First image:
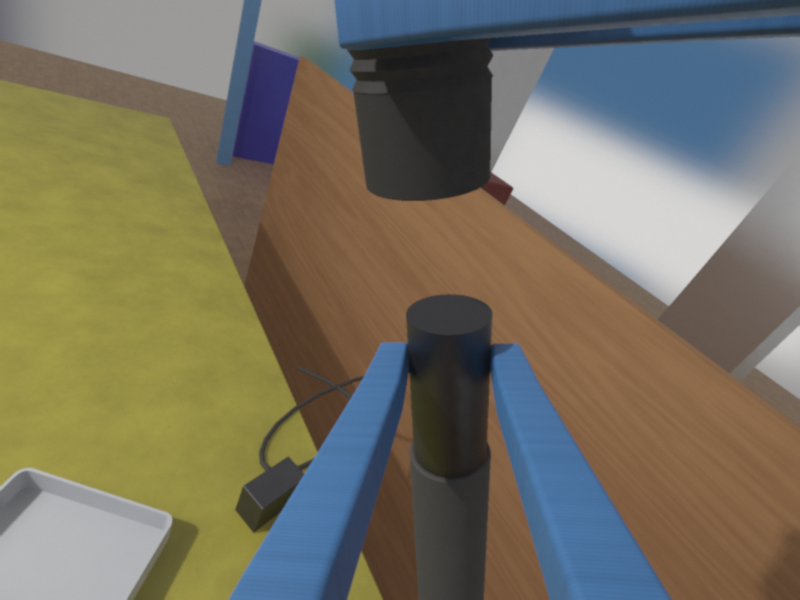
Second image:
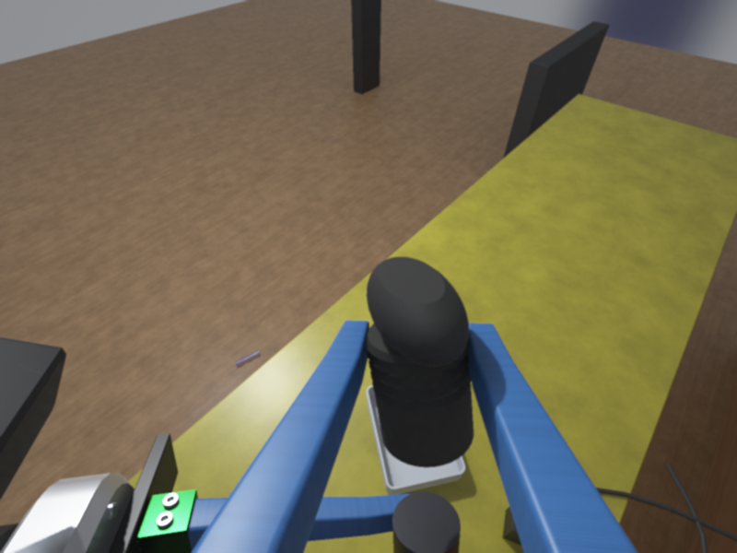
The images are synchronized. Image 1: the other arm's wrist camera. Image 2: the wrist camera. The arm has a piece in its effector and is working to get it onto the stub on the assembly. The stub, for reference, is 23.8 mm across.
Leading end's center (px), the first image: (427, 180)
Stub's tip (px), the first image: (448, 312)
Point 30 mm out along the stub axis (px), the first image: (448, 205)
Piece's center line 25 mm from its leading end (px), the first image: (420, 64)
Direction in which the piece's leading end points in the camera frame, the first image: [0.09, 0.85, 0.53]
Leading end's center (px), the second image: (427, 431)
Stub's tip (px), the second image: (426, 521)
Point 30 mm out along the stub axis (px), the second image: (427, 456)
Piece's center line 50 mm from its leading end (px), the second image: (410, 294)
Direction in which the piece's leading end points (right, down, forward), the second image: [0.15, 0.92, 0.37]
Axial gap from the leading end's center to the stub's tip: 36 mm
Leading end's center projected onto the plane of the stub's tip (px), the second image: (425, 507)
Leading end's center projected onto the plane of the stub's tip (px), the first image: (431, 310)
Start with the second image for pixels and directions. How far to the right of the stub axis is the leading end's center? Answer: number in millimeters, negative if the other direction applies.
0
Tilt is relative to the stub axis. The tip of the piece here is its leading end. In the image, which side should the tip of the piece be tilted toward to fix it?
Left
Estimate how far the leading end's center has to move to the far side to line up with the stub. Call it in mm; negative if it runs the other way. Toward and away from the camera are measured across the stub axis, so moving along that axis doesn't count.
-5
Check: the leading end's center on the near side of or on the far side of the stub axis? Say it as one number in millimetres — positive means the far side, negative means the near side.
5
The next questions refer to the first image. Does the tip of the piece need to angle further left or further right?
Further left
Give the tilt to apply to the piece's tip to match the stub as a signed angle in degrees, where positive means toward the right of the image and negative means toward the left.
-2°
